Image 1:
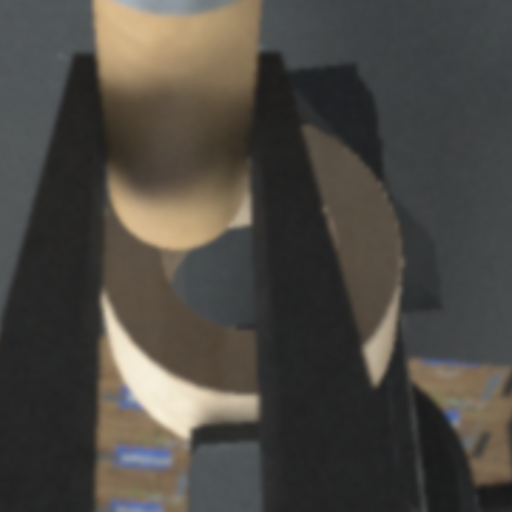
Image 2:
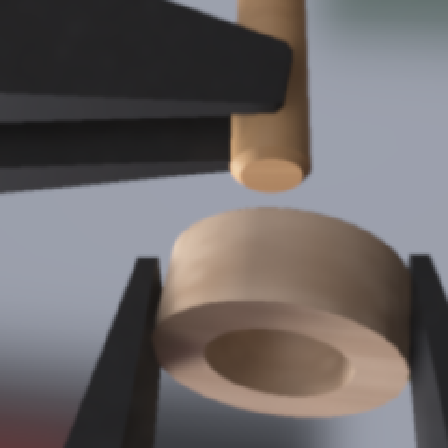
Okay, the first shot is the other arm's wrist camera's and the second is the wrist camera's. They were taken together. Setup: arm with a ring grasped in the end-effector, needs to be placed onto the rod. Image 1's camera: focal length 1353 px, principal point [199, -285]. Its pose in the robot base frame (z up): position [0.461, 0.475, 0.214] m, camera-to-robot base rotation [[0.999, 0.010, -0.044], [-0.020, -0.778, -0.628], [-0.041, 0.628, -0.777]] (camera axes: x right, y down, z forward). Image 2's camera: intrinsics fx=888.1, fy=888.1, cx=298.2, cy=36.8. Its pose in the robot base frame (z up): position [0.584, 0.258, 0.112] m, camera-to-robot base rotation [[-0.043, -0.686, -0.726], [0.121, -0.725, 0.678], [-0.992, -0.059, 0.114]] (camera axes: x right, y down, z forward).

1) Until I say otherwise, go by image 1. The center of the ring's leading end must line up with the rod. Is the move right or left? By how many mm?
Left, 8.3 mm
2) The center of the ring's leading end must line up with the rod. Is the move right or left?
Left
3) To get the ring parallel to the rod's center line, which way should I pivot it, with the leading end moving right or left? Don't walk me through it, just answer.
Right
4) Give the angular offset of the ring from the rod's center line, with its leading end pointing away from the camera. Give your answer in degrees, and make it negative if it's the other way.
7
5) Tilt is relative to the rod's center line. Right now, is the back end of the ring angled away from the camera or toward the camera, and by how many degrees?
Toward the camera, 7 degrees
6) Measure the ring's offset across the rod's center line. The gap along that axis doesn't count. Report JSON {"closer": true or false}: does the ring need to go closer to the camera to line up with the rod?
{"closer": true}
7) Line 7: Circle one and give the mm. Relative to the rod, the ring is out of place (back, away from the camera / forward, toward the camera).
Back, away from the camera, 3.7 mm
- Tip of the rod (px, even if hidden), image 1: [178, 187]
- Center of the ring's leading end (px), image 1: [249, 243]
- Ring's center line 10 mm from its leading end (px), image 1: [250, 285]
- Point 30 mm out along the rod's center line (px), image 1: [178, 292]
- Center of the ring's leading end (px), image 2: [290, 274]
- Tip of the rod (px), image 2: [271, 176]
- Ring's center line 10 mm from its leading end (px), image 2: [282, 336]
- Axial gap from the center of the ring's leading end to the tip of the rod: 23.0 mm
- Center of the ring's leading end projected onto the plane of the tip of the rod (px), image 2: [289, 148]
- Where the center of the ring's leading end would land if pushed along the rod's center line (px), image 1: [256, 158]
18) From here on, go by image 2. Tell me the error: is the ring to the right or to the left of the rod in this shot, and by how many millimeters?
To the right, 3.1 millimeters
